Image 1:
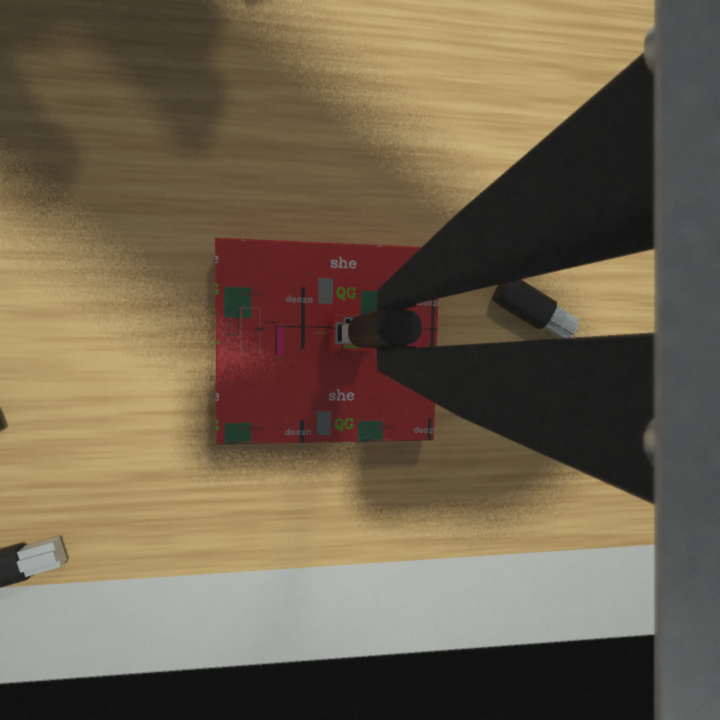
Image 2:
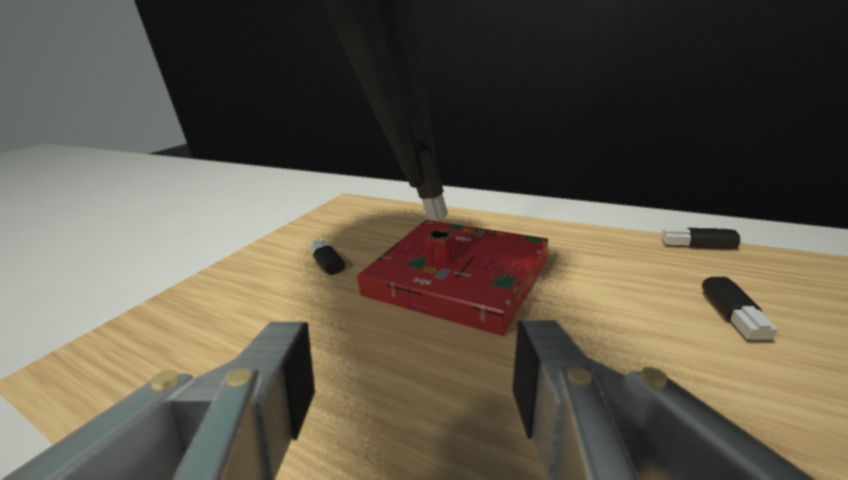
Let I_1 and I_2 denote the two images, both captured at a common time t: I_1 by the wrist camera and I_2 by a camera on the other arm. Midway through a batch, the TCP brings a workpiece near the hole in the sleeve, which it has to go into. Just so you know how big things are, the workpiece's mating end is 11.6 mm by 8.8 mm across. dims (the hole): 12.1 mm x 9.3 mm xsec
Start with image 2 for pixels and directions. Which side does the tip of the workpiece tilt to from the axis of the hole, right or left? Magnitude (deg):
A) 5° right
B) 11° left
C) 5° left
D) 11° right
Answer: D
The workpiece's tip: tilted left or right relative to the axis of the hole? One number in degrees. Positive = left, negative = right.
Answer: -11
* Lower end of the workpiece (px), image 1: x=356, y=334
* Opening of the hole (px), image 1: x=352, y=333
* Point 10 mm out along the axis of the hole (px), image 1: x=355, y=334
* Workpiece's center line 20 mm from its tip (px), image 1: x=373, y=331
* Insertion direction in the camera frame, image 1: [-0.15, -0.08, 0.98]
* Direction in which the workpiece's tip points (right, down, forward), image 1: [-0.32, 0.00, 0.95]
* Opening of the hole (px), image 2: x=439, y=234
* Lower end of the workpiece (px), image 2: x=438, y=216
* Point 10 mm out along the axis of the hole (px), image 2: x=438, y=220
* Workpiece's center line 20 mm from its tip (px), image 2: x=429, y=187
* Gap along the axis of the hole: 12.7 mm
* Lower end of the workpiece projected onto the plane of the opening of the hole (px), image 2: x=439, y=234
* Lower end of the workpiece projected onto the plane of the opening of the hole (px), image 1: x=352, y=333
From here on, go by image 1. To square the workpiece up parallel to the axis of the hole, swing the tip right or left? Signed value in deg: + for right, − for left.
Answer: +10
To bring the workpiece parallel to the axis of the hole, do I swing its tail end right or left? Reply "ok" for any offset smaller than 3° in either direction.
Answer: Left
